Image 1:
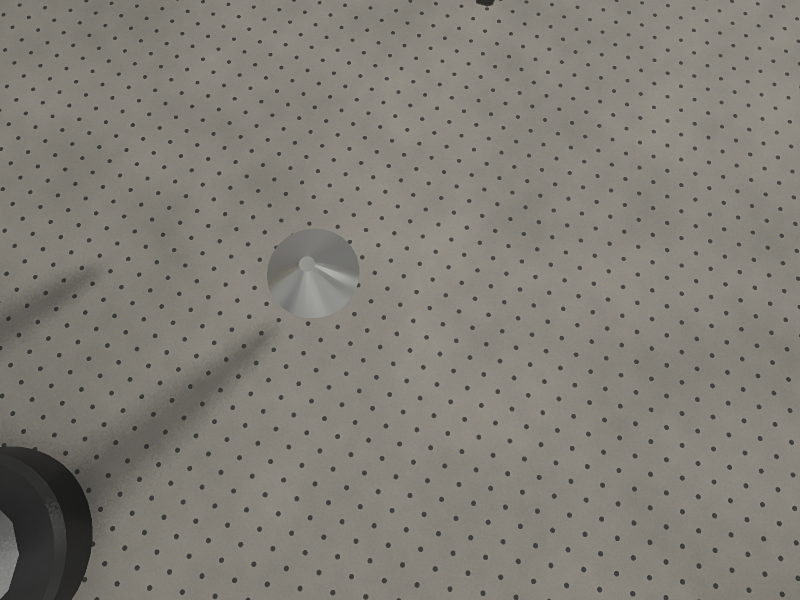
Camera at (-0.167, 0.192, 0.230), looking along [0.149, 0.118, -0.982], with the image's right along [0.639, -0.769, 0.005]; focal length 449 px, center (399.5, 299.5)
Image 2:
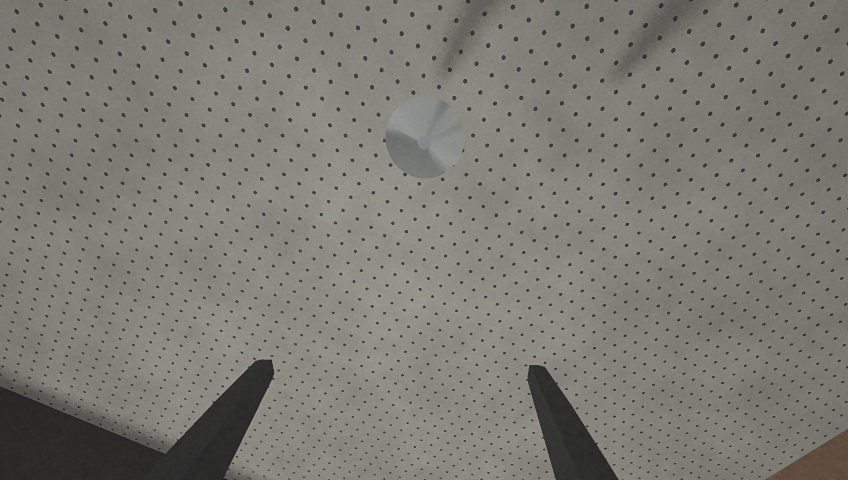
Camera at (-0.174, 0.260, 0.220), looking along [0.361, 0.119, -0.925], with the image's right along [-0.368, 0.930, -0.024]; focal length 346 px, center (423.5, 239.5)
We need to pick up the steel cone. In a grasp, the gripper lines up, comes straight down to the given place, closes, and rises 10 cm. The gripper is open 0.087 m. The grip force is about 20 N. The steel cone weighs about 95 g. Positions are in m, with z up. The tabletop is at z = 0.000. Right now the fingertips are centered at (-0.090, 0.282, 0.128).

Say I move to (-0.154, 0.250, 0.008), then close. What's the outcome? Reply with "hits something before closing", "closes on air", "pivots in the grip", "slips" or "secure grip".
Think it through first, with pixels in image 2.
Open fingertips: (329, 124) and (478, 125)
Their height above the table: 0.008 m
Way in: clear.
The fingers overlap it by 0.007 m from their tips.
They meet a corner or a slope.
That's too steep for friction to hold.
Answer: slips
